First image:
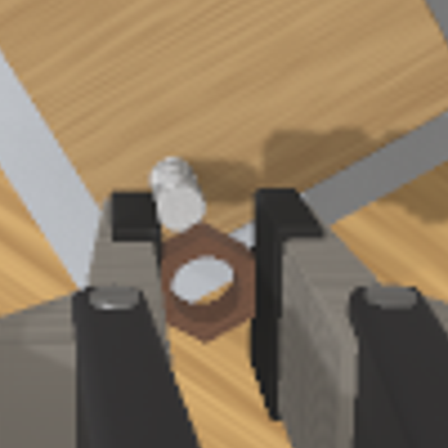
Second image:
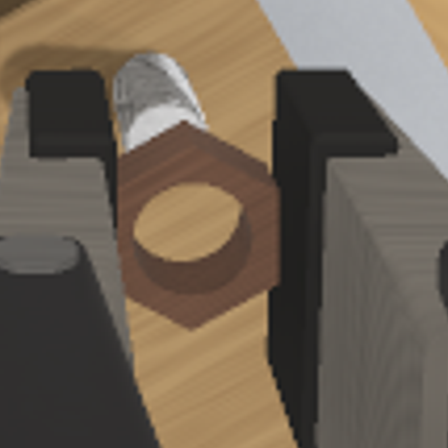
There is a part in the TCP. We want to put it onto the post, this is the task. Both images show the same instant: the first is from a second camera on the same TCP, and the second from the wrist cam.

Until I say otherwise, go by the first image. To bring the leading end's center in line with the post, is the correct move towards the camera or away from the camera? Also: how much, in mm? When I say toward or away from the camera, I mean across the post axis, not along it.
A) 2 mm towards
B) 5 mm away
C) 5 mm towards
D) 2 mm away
A
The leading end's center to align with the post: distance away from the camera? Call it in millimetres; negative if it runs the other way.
-2
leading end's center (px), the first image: (200, 272)
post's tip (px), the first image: (180, 208)
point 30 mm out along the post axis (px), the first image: (201, 277)
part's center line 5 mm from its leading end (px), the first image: (204, 285)
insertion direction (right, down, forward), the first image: [0.00, -0.22, 0.98]
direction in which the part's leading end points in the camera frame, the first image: [0.00, -0.22, 0.97]
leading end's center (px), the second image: (183, 207)
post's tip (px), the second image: (166, 143)
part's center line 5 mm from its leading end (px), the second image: (189, 231)
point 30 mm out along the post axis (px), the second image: (203, 271)
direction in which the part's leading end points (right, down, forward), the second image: [0.00, -0.22, 0.97]
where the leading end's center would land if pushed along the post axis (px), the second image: (158, 121)
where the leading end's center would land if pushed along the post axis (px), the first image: (185, 221)
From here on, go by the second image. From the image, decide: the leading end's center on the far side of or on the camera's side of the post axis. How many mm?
2 mm to the camera's side
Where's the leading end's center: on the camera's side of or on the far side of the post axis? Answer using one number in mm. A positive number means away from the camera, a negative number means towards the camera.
-2
